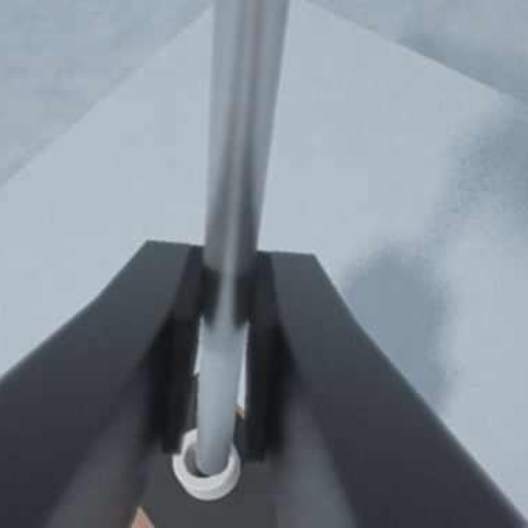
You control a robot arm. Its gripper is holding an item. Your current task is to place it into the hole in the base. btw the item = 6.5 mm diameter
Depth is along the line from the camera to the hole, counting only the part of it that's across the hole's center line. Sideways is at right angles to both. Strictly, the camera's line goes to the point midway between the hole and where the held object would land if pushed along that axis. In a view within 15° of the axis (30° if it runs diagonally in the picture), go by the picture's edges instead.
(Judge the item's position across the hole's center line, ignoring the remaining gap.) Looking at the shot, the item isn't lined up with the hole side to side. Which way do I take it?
Left
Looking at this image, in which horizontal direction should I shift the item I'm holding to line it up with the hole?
To the left.
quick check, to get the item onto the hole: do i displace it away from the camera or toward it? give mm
away from the camera, 4.1 mm
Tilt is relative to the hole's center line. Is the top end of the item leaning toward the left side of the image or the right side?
Right side
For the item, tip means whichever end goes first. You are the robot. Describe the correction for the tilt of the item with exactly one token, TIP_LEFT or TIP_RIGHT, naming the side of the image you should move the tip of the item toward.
TIP_RIGHT
